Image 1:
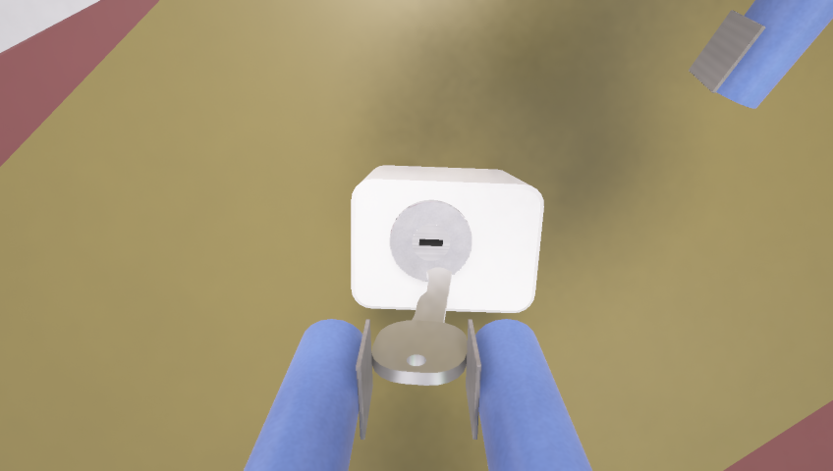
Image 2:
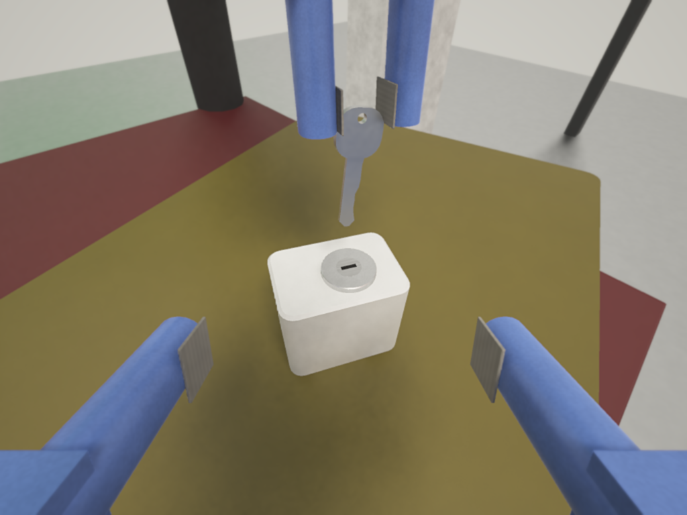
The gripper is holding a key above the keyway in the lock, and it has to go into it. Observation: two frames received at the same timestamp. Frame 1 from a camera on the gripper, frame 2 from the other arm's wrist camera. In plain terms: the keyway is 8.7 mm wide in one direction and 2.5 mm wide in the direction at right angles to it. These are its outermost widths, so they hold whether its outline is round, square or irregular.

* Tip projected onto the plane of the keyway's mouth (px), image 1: (436, 246)
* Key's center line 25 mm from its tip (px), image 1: (430, 308)

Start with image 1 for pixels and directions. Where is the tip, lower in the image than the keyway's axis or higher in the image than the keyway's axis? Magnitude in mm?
1.4 mm lower
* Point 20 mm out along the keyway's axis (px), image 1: (432, 257)
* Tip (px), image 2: (345, 225)
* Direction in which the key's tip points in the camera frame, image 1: [0.13, -0.33, 0.94]
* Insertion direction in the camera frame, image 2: [-0.02, 0.71, 0.71]
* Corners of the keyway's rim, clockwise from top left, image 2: (340, 267), (355, 263), (357, 266), (341, 270)

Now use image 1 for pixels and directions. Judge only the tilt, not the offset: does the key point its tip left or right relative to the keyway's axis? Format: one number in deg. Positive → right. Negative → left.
8

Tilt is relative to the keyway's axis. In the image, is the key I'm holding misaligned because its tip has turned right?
Yes
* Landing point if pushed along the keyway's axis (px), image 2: (344, 266)
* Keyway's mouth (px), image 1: (431, 242)
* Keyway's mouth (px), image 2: (348, 266)
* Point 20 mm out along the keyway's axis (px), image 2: (350, 239)
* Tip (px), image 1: (439, 270)

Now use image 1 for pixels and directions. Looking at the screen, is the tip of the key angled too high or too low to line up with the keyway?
Too high

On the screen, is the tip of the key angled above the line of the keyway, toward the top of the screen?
Yes
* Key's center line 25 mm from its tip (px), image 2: (352, 176)
